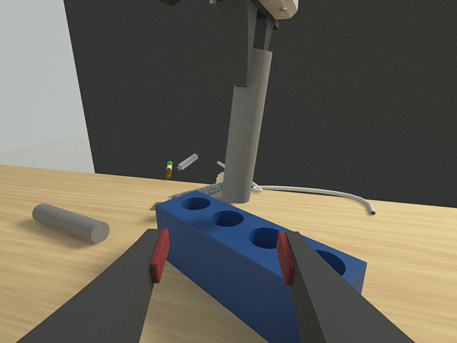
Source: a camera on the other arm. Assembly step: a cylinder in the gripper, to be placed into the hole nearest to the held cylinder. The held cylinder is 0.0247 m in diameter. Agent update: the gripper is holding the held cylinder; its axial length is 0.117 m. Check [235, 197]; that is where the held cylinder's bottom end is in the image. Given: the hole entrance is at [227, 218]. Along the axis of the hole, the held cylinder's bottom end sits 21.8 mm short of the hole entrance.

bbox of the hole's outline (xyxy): [210, 210, 243, 226]
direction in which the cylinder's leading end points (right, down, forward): [-0.12, 0.94, 0.31]
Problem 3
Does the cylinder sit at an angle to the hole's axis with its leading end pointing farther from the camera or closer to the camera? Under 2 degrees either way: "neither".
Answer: neither
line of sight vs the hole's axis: 61.4 degrees
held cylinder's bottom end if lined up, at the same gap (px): [226, 196]
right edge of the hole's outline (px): [243, 218]
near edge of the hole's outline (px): [226, 226]
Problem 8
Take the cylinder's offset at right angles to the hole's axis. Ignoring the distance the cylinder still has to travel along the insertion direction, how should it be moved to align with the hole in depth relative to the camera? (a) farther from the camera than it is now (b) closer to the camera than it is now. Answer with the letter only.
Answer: a
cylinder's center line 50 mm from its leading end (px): [243, 140]
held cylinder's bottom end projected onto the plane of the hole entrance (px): [235, 219]
